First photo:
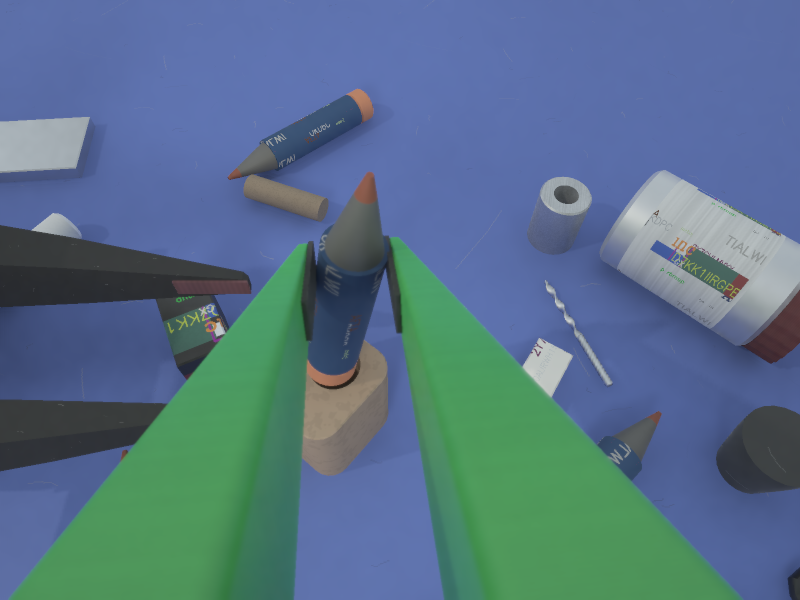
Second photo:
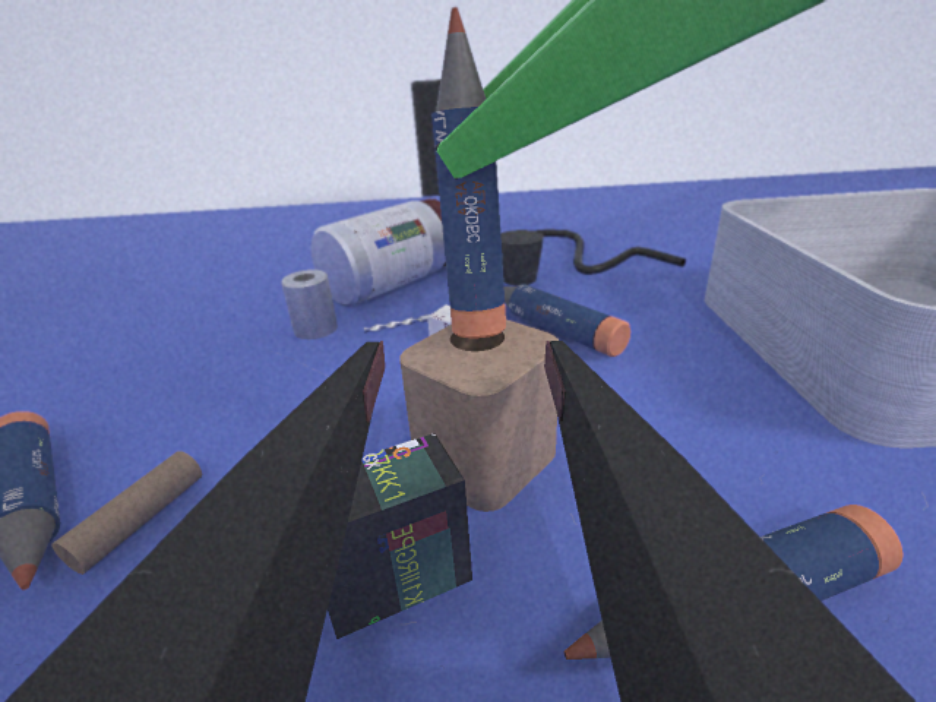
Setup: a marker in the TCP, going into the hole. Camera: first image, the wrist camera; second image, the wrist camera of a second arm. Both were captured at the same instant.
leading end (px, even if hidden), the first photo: (330, 363)
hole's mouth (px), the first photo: (334, 365)
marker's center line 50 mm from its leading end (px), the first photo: (347, 280)
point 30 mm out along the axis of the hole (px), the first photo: (325, 323)
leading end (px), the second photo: (479, 330)
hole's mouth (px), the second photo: (477, 337)
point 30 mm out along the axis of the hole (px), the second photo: (472, 249)
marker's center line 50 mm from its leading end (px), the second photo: (466, 166)
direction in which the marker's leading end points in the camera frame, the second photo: [0.08, 0.94, 0.33]
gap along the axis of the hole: 0.0031 m
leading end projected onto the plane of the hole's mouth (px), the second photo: (479, 339)
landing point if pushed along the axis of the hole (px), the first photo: (331, 367)

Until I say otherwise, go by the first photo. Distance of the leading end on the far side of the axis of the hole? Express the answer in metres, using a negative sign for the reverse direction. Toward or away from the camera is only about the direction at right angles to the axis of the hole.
-0.0005

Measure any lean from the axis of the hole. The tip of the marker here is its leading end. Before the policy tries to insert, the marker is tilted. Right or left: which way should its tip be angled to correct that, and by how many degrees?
Right, 11 degrees

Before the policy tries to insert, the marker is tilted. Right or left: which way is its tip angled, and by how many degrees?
Left, 11 degrees

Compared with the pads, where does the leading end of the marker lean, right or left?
left

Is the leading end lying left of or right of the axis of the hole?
left

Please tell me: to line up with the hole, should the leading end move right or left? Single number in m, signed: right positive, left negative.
0.0013

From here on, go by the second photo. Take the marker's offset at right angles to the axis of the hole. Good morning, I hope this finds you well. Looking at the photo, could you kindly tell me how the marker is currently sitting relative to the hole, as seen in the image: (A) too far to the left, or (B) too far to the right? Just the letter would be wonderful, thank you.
B
